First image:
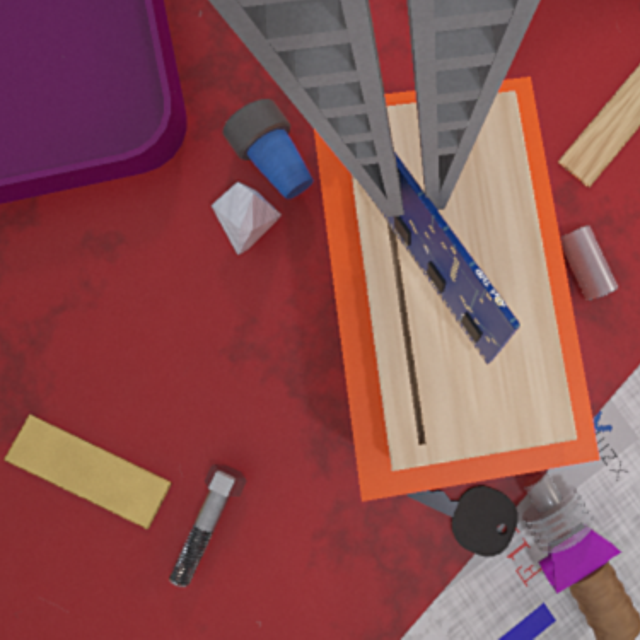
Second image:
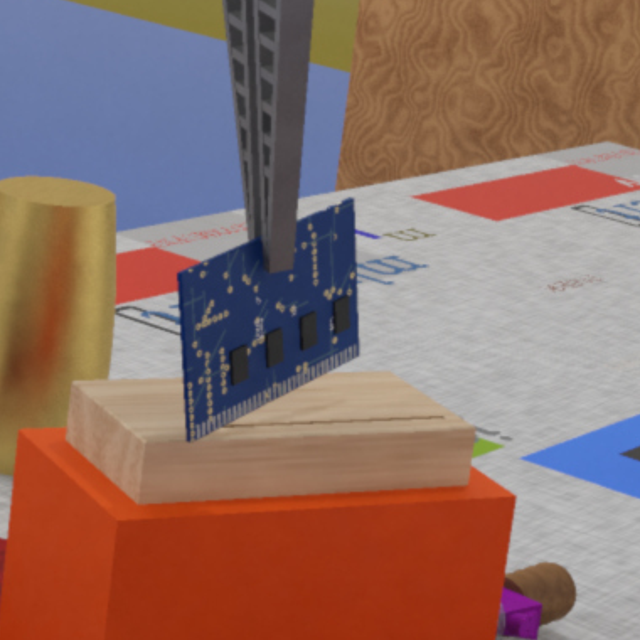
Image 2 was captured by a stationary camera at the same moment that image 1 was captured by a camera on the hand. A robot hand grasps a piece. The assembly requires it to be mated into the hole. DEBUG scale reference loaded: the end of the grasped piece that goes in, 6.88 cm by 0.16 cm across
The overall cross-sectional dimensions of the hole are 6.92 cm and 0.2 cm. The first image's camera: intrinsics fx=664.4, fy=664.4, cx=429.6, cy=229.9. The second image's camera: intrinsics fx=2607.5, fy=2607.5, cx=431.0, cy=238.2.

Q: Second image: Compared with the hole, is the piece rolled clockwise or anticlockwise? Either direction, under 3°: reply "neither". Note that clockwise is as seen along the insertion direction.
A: Anticlockwise
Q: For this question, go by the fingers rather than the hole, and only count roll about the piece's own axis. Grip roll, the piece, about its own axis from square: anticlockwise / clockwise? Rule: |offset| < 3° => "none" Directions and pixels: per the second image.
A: Anticlockwise
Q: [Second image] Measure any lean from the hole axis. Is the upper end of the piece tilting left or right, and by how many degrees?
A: Left, 9.0 degrees
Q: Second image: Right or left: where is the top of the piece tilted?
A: left
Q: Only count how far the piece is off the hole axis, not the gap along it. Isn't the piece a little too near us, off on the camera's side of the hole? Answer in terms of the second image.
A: Yes
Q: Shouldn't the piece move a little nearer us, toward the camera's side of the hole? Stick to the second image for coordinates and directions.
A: No
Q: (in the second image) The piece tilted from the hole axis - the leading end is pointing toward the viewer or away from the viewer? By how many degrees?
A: Away, 5.4°
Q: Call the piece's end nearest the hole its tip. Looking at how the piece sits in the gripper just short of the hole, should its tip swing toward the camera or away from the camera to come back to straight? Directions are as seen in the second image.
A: Its tip should swing 5.4° toward the camera.
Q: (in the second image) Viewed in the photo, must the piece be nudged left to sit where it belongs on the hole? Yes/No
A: No
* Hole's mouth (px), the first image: [403, 308]
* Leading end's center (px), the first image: [410, 250]
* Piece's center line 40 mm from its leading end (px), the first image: [411, 189]
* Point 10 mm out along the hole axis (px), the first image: [404, 307]
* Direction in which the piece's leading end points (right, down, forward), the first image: [-0.03, 0.33, 0.94]
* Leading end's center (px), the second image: [276, 397]
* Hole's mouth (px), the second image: [329, 421]
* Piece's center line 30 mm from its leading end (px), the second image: [271, 287]
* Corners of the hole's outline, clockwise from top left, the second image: [209, 425], [439, 416], [442, 418], [212, 428]
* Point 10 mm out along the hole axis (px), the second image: [333, 385]
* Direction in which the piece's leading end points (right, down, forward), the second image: [0.02, 0.95, 0.32]
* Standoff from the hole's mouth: 5.8 mm
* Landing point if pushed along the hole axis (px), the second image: [273, 419]
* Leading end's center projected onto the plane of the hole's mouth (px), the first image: [409, 253]
